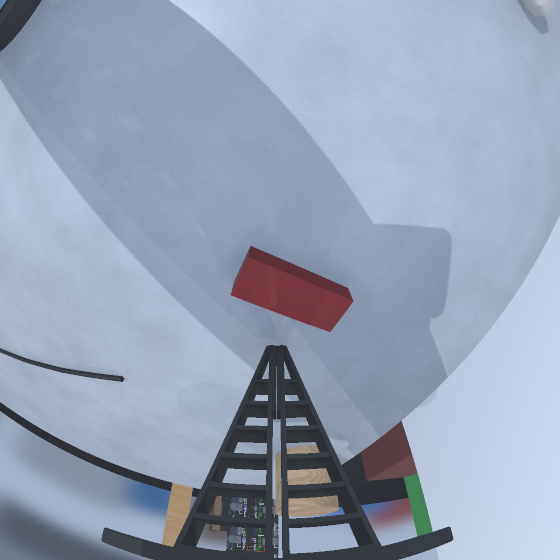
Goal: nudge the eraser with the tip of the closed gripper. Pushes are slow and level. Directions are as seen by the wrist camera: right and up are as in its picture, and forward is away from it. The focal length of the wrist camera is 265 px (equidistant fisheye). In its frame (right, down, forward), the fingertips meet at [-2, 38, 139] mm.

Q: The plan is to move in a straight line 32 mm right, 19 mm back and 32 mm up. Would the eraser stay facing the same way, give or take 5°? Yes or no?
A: No
